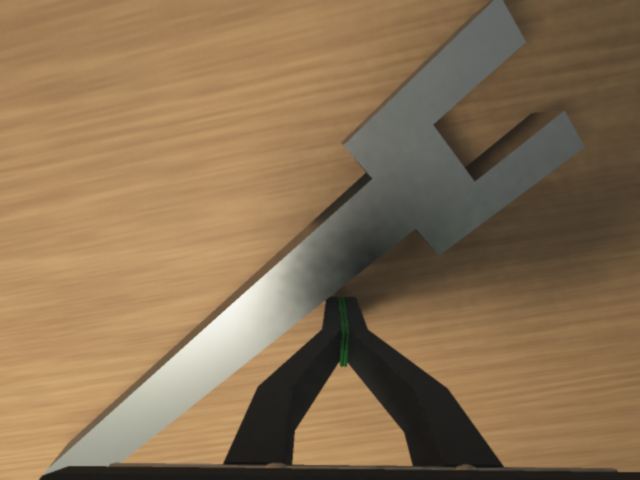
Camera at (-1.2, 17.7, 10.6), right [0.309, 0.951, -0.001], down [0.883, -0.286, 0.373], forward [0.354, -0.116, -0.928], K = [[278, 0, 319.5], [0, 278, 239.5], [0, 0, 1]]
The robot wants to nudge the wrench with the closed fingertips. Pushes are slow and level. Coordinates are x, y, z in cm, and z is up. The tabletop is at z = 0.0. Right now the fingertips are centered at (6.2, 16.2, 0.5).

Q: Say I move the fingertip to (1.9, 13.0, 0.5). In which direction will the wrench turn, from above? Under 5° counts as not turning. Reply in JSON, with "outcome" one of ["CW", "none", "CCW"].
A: {"outcome": "CCW"}

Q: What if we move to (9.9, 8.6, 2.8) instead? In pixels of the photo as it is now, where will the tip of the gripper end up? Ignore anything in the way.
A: (201, 455)
